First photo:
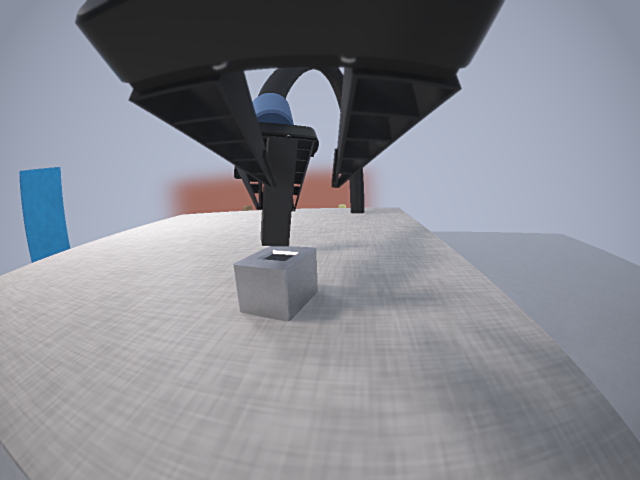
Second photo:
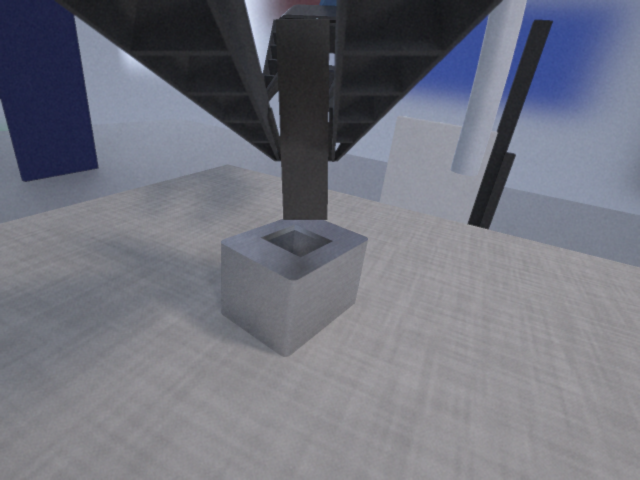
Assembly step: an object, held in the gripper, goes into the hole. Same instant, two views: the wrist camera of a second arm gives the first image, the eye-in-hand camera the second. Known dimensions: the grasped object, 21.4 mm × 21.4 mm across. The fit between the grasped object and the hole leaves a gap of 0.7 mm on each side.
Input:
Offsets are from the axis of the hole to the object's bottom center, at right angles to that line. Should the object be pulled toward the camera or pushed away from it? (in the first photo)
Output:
pushed

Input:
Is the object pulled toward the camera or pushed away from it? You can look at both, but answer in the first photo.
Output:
pulled

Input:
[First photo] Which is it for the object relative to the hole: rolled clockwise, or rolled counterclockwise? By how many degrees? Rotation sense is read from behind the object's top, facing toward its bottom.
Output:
Counterclockwise, 35.5°

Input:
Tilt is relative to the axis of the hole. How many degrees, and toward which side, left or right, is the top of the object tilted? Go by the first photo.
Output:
7.3 degrees, right

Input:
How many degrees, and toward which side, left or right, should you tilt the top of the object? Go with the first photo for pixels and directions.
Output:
7.3 degrees, left

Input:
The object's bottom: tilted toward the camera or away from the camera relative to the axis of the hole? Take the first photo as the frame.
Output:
Away
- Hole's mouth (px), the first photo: (278, 255)
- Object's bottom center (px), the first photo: (274, 242)
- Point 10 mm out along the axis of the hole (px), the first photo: (277, 244)
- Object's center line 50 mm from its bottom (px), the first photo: (278, 180)
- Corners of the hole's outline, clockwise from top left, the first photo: (259, 258), (273, 251), (296, 252), (284, 260)
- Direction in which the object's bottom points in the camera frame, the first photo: [-0.10, 0.95, 0.30]
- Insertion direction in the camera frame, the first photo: [0.04, 0.97, 0.25]
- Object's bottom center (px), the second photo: (306, 213)
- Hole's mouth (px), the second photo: (297, 239)
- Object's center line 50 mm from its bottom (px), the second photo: (305, 108)
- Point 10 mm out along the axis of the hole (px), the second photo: (299, 221)
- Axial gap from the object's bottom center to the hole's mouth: 12.7 mm
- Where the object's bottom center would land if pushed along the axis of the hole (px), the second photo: (304, 236)
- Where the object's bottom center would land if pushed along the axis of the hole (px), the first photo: (275, 257)

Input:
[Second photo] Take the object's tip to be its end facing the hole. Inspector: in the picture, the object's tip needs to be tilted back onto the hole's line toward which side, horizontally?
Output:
Left

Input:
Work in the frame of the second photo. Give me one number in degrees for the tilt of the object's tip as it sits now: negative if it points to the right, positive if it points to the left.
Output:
-6.8°
